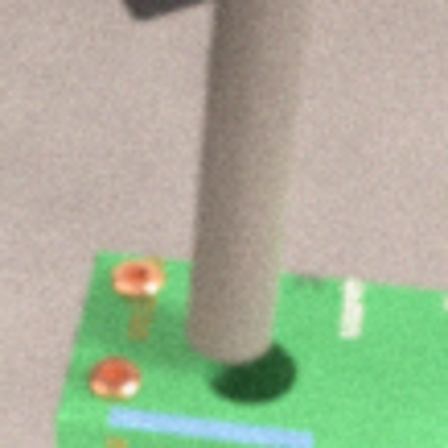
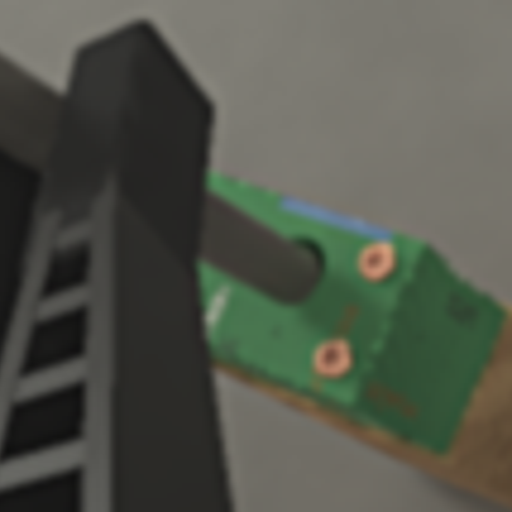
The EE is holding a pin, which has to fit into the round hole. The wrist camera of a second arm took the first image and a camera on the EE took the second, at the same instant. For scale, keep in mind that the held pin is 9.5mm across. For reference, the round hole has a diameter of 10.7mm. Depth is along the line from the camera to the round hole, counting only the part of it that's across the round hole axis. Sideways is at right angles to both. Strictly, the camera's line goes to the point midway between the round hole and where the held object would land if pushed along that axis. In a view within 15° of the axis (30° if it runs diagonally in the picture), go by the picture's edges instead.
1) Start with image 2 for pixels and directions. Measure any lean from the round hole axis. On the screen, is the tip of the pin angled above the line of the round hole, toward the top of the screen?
Yes
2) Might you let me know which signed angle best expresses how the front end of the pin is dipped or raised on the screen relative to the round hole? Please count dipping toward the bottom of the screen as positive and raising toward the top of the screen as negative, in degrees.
-2.1°
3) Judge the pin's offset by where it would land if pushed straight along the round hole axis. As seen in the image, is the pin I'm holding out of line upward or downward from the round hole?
downward
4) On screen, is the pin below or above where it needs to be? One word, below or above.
below
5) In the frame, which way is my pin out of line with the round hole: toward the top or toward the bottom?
bottom
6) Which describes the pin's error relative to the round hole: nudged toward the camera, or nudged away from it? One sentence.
It's nudged toward the camera.
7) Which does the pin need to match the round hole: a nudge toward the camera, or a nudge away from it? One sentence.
It needs a nudge away from the camera.
